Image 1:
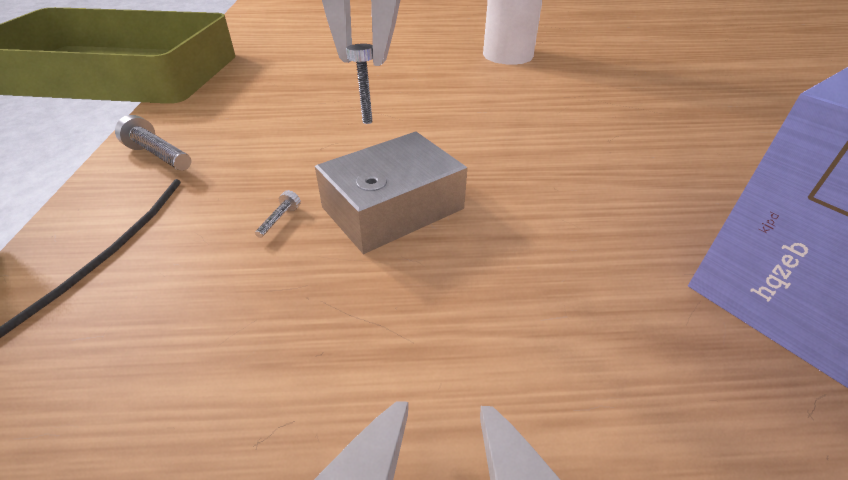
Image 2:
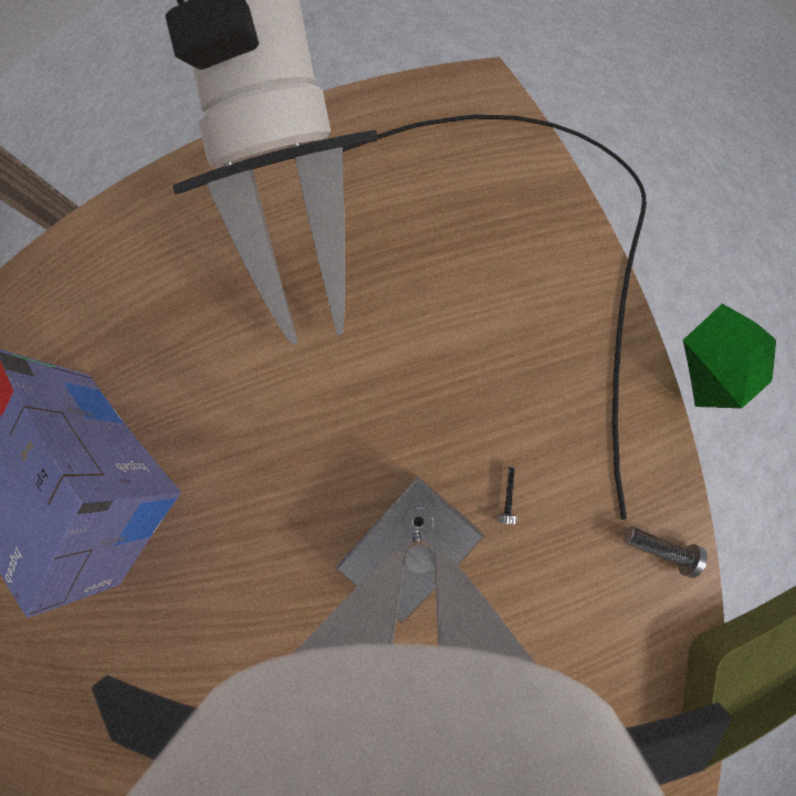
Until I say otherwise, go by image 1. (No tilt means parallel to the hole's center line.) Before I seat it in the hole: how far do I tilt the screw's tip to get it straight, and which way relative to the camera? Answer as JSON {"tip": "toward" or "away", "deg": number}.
{"tip": "away", "deg": 5.2}

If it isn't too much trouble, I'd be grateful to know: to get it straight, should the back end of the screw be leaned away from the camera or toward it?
Toward
